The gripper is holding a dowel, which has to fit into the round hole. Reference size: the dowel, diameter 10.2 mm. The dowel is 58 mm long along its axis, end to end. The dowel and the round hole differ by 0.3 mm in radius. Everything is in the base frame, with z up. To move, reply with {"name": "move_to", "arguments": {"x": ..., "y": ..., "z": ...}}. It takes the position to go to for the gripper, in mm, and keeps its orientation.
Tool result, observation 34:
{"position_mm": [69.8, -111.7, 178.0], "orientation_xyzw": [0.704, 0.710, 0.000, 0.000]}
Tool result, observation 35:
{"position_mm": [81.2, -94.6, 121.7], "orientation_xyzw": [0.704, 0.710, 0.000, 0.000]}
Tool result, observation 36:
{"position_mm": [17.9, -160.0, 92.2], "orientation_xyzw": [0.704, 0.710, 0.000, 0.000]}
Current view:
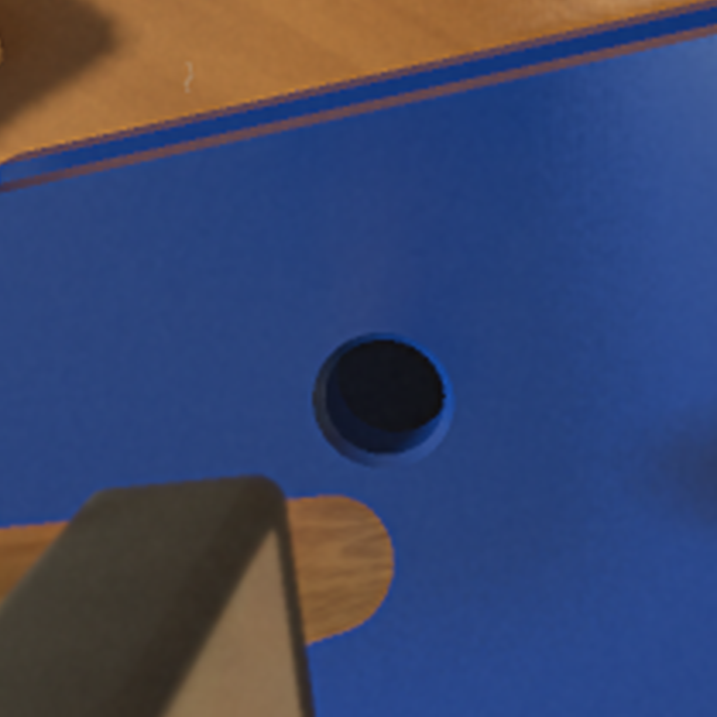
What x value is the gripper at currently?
17.9
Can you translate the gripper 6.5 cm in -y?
{"name": "move_to", "arguments": {"x": 17.9, "y": -225.0, "z": 92.2}}
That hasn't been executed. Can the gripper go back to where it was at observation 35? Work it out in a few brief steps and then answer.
Now at [17.9, -160.0, 92.2]
Move by [63.3, 65.4, 29.5]
x: 17.9 + 63.3 = 81.2
y: -160.0 + 65.4 = -94.6
z: 92.2 + 29.5 = 121.7
=> {"name": "move_to", "arguments": {"x": 81.2, "y": -94.6, "z": 121.7}}
